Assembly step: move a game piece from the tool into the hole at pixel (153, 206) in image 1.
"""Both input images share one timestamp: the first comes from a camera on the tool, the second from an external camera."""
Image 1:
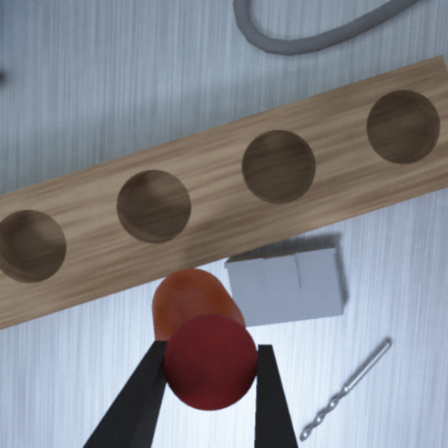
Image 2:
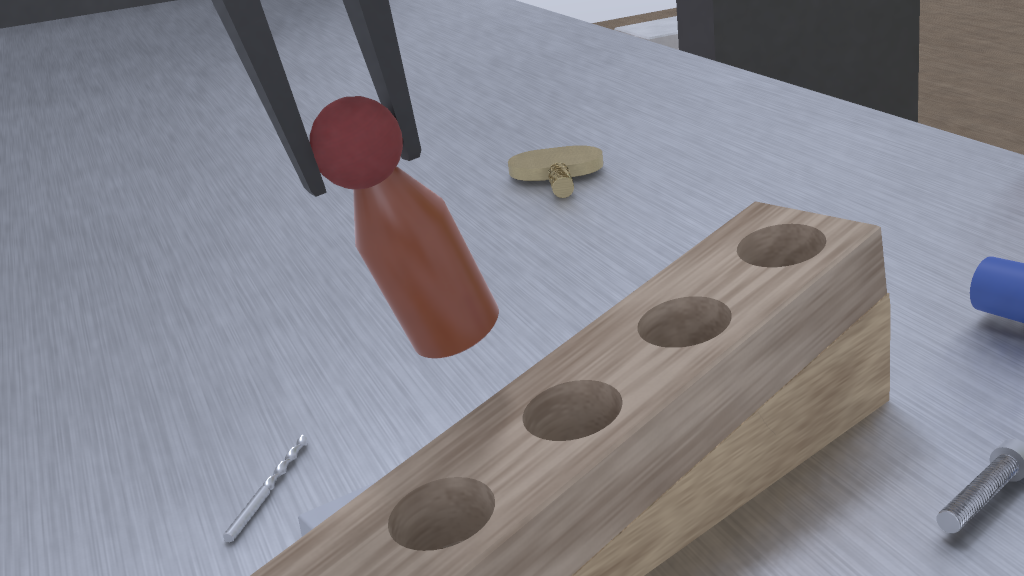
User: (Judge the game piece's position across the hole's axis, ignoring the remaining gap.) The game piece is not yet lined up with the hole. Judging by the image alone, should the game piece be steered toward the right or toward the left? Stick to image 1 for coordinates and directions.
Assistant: Toward the left

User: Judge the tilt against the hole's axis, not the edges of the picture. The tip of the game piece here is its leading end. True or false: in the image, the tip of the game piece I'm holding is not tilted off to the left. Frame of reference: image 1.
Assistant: False

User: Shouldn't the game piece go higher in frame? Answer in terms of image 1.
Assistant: Yes

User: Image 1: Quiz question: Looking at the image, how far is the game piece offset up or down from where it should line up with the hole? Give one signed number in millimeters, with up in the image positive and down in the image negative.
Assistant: -28.2 mm

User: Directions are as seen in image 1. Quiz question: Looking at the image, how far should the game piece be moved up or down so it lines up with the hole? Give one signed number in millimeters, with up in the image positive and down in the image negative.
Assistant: +28.2 mm
